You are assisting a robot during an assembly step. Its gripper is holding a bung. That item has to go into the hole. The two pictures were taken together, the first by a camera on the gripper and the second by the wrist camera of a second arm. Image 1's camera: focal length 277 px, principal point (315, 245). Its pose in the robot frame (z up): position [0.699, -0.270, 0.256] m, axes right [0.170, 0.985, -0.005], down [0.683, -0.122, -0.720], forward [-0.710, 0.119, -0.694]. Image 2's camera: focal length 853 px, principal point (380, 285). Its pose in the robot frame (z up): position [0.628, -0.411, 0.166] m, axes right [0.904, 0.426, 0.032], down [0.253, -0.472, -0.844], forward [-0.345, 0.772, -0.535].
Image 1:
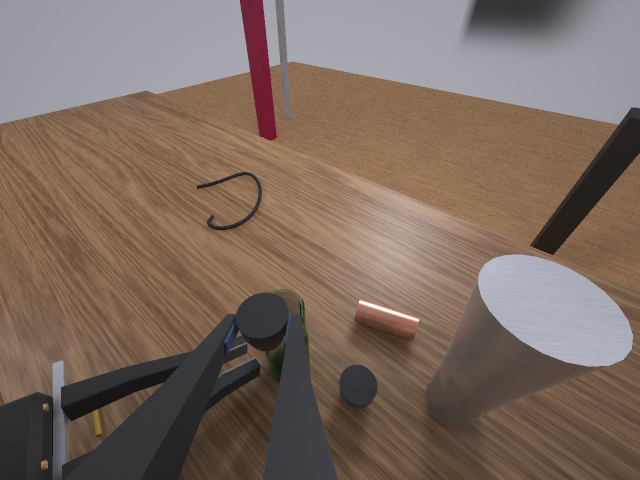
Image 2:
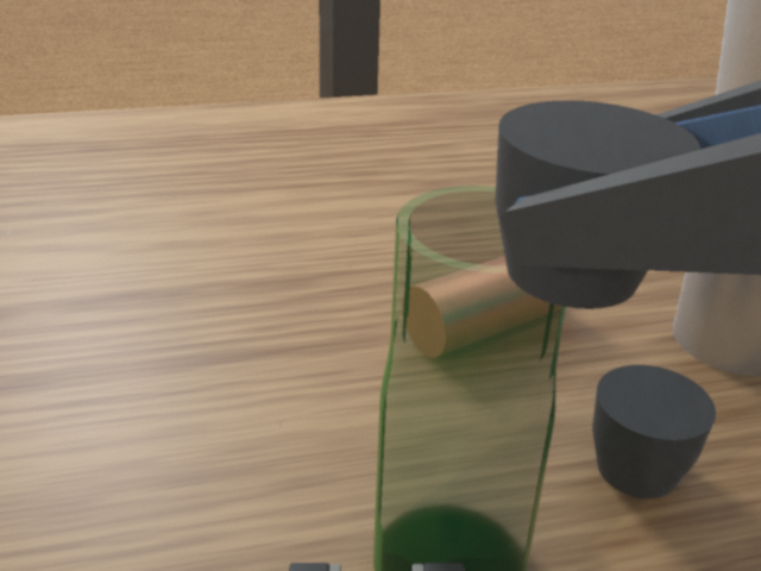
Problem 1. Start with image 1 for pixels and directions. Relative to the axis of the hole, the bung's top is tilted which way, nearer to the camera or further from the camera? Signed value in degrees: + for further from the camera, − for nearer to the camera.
0
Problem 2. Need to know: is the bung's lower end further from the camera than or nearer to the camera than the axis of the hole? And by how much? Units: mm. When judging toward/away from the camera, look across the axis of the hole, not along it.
Nearer, 17.2 mm
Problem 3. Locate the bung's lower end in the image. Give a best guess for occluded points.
(267, 335)
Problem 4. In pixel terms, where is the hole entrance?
(280, 308)
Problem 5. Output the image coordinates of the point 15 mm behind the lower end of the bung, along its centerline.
(264, 322)
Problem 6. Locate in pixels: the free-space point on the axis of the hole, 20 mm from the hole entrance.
(277, 291)
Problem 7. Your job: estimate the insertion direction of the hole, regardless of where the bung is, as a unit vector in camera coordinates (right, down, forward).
[0.01, 0.72, 0.69]
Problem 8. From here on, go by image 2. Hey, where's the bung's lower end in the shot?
(571, 273)
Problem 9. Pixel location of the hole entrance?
(486, 225)
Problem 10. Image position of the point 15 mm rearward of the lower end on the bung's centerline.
(586, 192)
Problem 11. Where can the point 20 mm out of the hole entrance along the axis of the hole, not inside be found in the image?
(498, 122)
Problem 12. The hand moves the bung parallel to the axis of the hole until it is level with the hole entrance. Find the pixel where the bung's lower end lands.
(571, 275)
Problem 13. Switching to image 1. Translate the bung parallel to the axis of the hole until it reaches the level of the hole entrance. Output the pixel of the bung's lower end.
(267, 335)
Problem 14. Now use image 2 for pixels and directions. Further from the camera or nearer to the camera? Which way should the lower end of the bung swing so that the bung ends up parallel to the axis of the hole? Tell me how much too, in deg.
Further, 1°
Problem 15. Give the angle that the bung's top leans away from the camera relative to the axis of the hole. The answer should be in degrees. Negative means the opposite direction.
+1
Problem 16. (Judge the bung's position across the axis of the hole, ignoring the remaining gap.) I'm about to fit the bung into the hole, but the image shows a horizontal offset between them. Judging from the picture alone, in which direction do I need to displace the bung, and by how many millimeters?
Left, 15.7 mm.
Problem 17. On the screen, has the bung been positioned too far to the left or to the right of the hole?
It has been positioned too far to the right.
